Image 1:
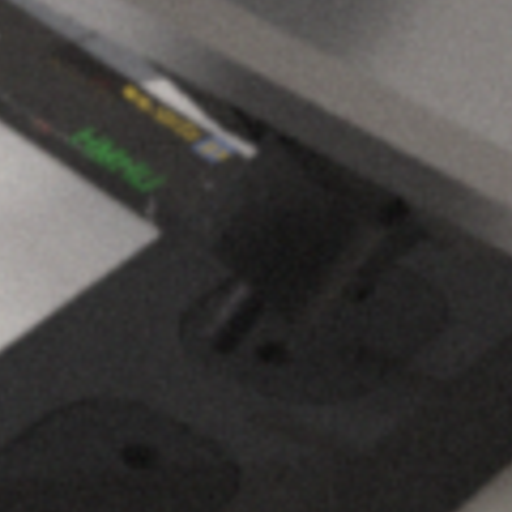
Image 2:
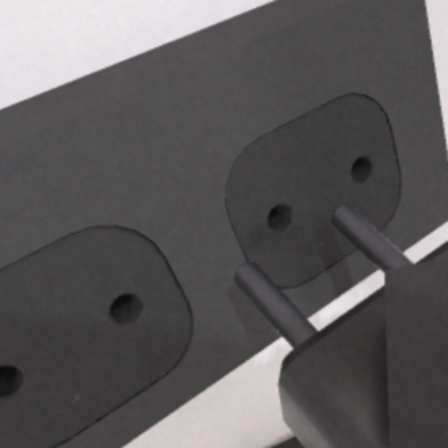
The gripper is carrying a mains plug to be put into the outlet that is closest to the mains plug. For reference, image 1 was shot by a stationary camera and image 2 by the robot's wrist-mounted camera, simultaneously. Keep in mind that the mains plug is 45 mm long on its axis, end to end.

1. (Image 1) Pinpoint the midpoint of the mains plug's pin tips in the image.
(262, 309)
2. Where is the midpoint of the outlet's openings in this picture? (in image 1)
(314, 320)
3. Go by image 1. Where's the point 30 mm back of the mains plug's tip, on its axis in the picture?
(356, 181)
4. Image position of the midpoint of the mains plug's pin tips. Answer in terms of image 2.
(293, 240)
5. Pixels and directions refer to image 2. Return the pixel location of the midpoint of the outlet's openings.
(323, 193)
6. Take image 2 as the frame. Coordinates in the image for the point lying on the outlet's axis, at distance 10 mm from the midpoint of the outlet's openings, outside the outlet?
(357, 207)
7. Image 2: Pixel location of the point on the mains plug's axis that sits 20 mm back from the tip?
(377, 325)
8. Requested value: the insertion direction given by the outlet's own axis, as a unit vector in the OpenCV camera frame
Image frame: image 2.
[-0.60, -0.34, 0.72]
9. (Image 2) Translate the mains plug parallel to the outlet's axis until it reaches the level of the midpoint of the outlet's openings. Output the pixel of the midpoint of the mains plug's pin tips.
(265, 225)
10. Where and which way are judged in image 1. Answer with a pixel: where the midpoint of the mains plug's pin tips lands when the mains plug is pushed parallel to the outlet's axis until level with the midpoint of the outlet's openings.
(258, 361)
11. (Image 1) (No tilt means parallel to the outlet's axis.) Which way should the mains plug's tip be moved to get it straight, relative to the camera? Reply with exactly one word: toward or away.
toward
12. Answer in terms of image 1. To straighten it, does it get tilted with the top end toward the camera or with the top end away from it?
Top away
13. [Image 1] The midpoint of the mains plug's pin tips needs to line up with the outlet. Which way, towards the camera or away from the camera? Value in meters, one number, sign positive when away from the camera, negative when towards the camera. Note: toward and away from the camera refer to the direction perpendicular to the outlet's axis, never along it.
0.010
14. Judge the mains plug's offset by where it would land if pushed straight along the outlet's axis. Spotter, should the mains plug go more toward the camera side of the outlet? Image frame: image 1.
No
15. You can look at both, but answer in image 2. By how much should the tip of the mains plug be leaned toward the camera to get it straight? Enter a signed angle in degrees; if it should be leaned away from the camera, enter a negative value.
-19°
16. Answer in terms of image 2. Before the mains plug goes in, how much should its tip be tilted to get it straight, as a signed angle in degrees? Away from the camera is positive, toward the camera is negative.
+19°
